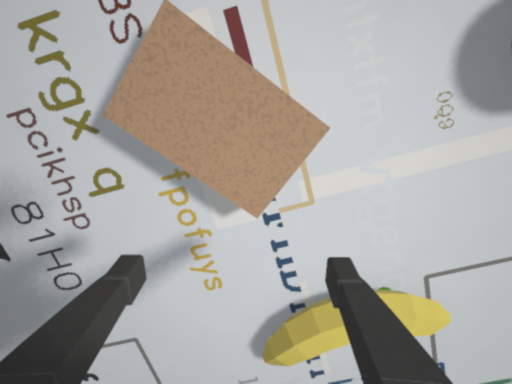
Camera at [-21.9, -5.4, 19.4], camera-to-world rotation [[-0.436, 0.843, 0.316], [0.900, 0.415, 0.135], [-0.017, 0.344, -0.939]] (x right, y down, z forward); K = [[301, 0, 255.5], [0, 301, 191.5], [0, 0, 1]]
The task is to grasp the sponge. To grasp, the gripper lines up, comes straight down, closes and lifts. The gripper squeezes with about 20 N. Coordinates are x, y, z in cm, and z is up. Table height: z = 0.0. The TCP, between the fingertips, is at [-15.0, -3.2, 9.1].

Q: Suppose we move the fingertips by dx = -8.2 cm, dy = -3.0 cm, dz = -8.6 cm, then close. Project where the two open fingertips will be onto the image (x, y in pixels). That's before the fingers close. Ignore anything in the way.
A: [196, 52] and [323, 52]

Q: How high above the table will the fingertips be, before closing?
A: 0.5 cm

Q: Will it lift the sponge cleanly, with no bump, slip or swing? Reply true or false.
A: false
